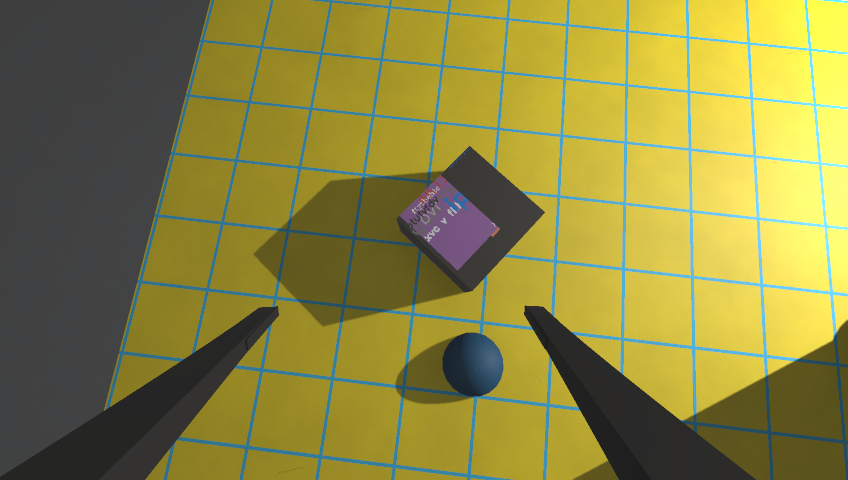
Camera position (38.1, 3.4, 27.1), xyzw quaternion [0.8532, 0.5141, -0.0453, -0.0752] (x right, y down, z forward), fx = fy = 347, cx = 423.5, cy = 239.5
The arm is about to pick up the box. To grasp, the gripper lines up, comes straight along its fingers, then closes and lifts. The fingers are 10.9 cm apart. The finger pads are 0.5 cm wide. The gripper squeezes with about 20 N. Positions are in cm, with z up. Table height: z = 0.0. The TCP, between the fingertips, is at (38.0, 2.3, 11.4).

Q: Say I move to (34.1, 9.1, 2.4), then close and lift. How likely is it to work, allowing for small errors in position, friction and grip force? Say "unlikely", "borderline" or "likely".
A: likely

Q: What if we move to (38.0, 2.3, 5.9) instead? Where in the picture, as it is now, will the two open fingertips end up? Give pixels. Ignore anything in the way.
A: (316, 308) and (497, 307)

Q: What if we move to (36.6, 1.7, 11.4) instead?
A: (253, 289) and (496, 288)

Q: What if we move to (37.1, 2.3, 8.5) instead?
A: (294, 293) and (499, 293)

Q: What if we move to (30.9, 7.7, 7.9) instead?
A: (338, 156) and (524, 156)

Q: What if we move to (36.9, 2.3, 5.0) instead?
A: (314, 292) and (486, 292)

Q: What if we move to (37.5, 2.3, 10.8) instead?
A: (280, 301) and (515, 301)

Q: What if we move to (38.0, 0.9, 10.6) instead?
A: (259, 324) and (493, 323)

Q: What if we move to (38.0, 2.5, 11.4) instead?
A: (283, 308) and (528, 307)
